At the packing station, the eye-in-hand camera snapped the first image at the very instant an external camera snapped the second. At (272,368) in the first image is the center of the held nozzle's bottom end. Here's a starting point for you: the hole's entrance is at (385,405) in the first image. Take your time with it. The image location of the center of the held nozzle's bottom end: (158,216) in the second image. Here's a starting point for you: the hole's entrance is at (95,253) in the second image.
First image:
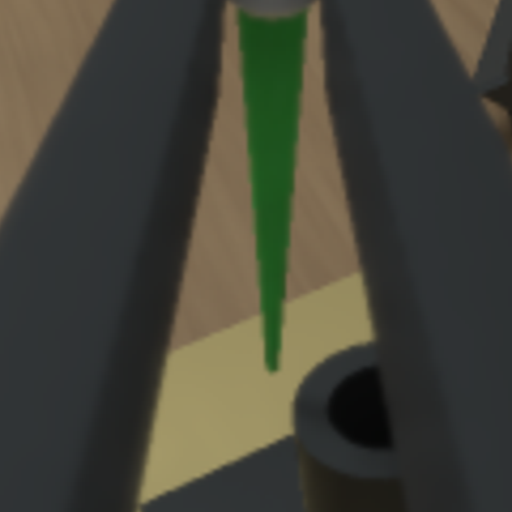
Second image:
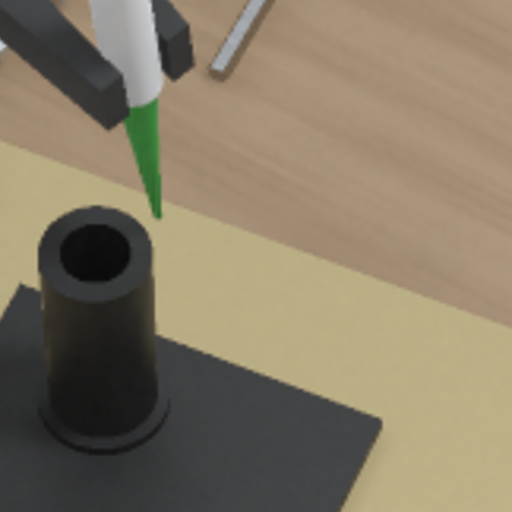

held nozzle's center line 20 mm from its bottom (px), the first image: (272,185)
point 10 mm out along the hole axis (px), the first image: (375,319)
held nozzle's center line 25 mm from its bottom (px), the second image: (143,132)
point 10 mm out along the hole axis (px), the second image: (93,215)
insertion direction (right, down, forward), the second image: [0.01, 0.49, 0.87]
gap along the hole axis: 3.2 mm
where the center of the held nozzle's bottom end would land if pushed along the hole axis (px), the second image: (158,228)
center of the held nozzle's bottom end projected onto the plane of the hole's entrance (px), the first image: (276,395)
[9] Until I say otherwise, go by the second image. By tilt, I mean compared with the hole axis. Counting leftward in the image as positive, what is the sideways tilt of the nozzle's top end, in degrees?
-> 4.1°
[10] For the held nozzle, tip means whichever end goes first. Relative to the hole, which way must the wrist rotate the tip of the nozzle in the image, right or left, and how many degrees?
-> Left, 4.1 degrees
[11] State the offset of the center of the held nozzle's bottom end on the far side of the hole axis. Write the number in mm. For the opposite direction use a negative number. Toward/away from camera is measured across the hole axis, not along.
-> 4.0
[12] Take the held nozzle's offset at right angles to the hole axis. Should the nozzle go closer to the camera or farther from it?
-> Closer
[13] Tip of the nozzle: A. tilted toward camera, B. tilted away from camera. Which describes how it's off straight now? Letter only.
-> B
